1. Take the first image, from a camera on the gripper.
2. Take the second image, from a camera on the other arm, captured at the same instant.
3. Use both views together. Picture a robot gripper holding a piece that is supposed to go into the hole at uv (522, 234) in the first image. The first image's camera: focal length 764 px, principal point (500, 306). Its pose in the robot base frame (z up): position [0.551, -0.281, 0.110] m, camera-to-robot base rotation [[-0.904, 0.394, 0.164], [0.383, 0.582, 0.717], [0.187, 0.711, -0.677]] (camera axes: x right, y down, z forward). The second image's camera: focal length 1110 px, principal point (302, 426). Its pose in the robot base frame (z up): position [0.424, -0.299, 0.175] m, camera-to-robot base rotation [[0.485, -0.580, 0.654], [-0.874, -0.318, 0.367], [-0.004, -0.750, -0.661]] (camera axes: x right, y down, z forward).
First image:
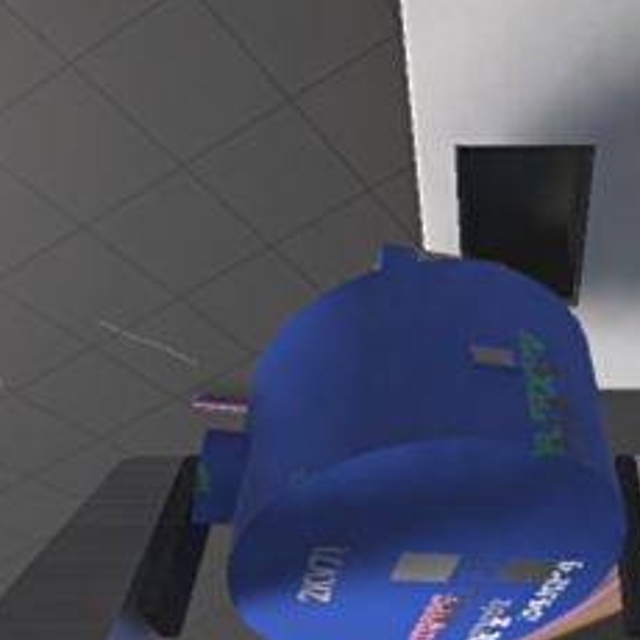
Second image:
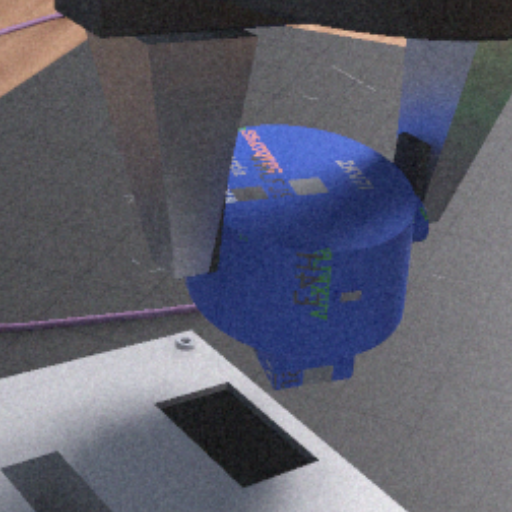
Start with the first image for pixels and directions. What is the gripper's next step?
Swing the piece's rear end 6° left, pivoting on its leading end. Twist it 19° counterclockwise, as seen from its rear end. Shift the piece 15 mm right and 5 mm closer to the camera. Then slide it straight in.

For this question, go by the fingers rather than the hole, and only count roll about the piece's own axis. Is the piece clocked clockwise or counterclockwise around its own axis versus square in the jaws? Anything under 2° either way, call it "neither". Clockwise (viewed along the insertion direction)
Clockwise

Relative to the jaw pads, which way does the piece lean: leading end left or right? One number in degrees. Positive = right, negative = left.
-6
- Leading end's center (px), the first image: (417, 325)
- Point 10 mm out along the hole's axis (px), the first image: (524, 282)
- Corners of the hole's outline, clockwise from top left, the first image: (461, 151), (587, 151), (572, 303), (468, 303)
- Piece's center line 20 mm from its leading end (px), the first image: (422, 446)
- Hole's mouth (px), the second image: (235, 431)
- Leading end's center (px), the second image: (289, 344)
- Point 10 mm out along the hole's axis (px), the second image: (240, 390)
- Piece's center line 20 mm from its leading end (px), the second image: (295, 259)
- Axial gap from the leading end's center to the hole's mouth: 14 mm
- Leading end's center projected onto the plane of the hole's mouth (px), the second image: (280, 402)
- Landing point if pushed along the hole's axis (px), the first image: (424, 256)

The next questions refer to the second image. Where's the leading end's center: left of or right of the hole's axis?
Right

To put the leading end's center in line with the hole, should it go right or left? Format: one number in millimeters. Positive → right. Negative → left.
-8
